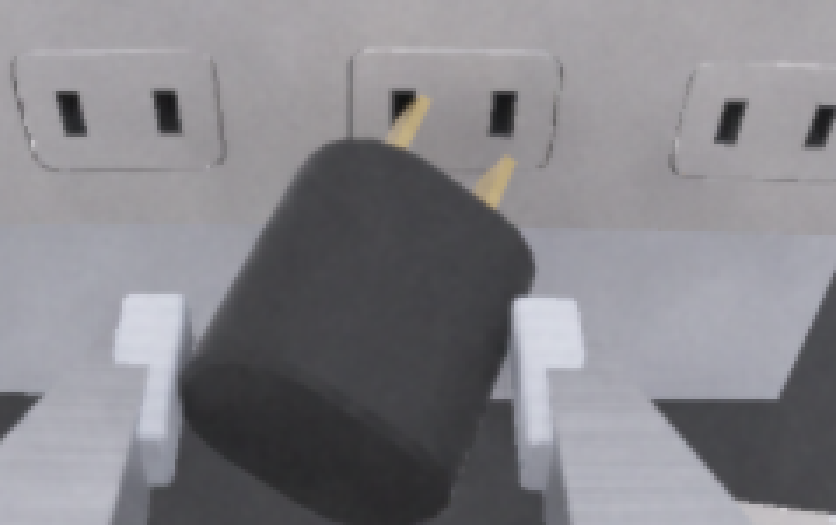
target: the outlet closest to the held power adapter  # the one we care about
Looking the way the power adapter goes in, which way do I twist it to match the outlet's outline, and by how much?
Counterclockwise, 30°

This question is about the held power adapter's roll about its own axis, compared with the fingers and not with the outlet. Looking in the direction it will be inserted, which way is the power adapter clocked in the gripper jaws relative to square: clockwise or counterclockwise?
Clockwise

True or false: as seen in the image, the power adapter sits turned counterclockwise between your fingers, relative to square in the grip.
False

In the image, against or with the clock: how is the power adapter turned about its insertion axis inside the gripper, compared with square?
with the clock

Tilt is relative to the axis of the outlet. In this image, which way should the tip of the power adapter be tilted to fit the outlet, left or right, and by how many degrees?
Left, 20 degrees

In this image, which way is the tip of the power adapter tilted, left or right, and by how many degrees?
Right, 20 degrees

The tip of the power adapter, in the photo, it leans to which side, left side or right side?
right

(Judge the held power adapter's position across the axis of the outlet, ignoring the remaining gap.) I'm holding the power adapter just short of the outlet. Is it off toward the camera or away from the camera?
It's off toward the camera.
